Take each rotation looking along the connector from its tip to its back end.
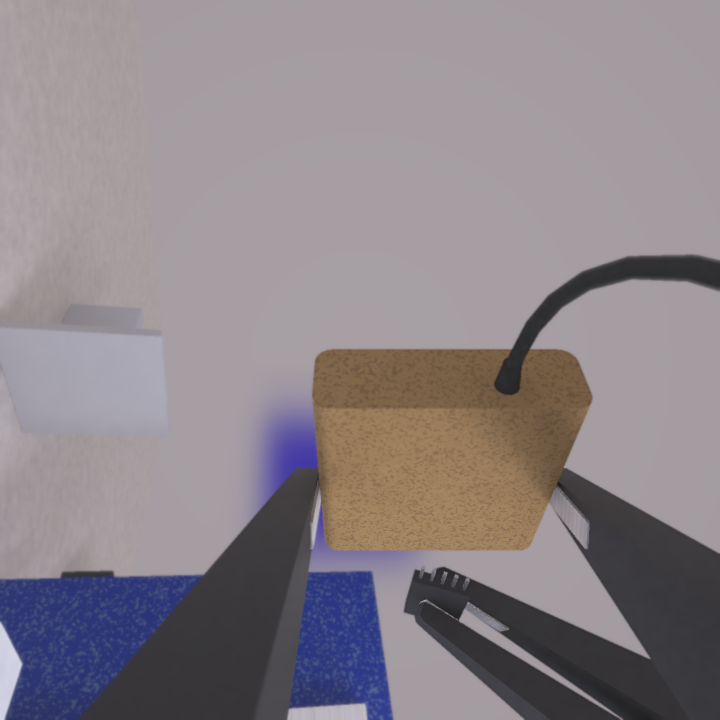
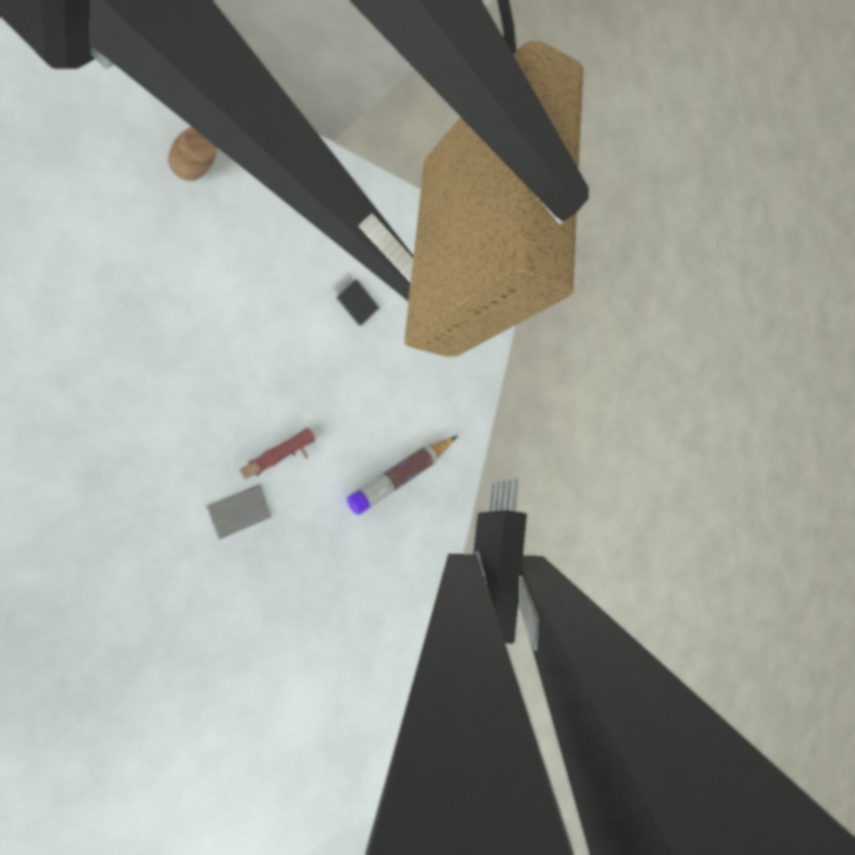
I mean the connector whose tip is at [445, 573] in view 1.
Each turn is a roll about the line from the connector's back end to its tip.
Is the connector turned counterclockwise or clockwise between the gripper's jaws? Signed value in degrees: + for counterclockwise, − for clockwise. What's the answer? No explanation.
11
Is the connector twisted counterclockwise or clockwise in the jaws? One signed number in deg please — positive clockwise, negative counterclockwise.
-11
